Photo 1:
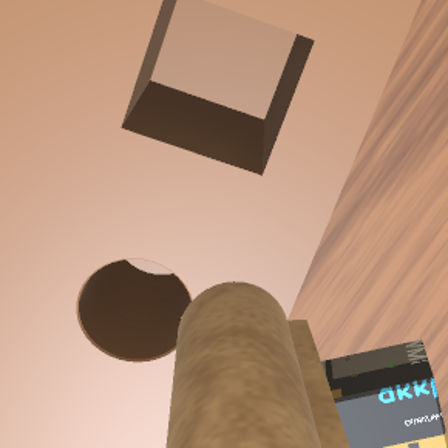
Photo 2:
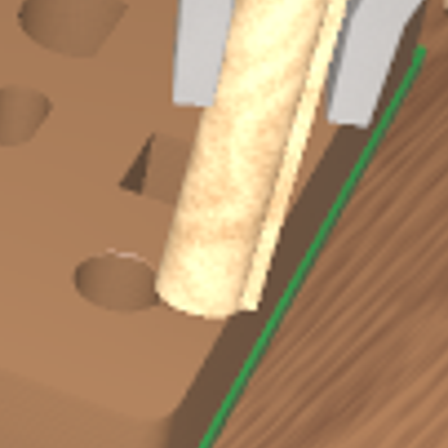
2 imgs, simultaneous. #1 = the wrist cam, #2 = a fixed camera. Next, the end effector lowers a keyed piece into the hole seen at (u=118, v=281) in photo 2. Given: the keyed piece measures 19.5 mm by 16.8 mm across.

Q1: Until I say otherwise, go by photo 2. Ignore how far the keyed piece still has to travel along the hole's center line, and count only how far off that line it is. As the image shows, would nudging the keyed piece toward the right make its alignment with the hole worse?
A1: Yes
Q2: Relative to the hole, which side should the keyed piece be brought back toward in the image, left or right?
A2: Left
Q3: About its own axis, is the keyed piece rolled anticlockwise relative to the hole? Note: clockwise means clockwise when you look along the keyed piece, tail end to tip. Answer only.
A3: yes
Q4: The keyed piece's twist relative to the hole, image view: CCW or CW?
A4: CCW
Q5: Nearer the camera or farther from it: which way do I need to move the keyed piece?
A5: Farther from it.
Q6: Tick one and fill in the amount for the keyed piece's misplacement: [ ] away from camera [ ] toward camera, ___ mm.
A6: Toward camera, 1 mm
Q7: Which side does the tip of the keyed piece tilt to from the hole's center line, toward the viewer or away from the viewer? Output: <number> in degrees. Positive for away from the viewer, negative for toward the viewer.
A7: -12
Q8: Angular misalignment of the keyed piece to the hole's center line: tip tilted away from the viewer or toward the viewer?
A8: toward
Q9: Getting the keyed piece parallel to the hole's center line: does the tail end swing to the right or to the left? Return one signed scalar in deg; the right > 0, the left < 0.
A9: -3
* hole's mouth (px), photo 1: (135, 311)
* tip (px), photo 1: (233, 336)
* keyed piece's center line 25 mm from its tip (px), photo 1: (240, 423)
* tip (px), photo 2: (198, 293)
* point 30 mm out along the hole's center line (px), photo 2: (141, 163)
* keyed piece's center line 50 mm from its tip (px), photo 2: (262, 66)
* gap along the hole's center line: 2 mm
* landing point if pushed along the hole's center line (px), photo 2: (196, 301)
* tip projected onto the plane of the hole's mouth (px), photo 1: (234, 328)
